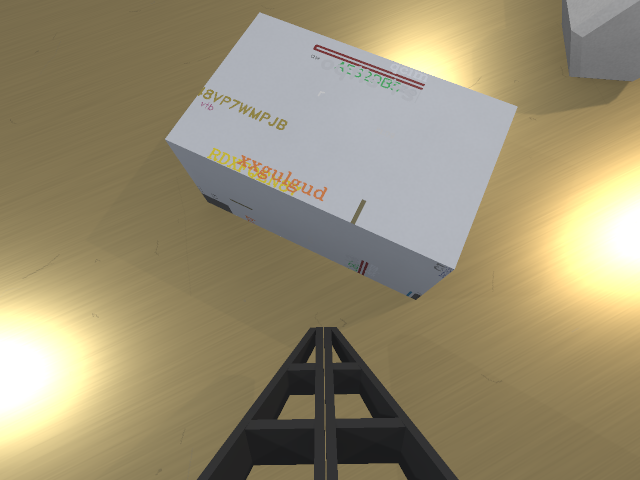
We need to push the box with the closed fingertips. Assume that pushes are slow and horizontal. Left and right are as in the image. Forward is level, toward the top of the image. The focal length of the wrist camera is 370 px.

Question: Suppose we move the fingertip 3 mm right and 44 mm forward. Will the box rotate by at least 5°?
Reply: No
